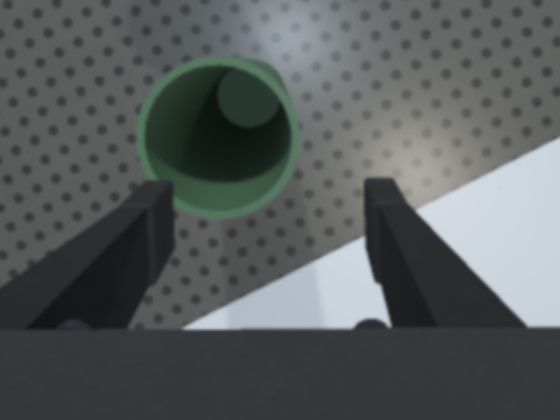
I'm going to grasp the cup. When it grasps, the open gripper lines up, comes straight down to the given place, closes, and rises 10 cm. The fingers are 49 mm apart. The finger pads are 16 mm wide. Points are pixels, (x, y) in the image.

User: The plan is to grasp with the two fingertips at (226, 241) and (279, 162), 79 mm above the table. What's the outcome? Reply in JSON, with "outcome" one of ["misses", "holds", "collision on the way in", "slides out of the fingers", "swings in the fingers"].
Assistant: {"outcome": "collision on the way in"}
